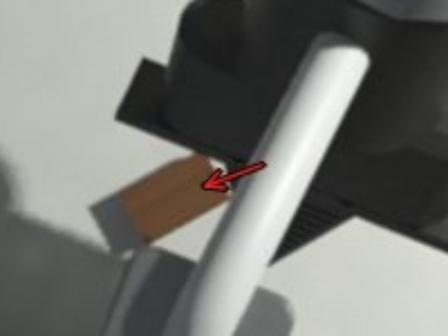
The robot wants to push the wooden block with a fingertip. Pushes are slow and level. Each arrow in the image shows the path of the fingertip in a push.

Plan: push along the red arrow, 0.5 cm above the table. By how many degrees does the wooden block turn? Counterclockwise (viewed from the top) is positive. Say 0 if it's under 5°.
0
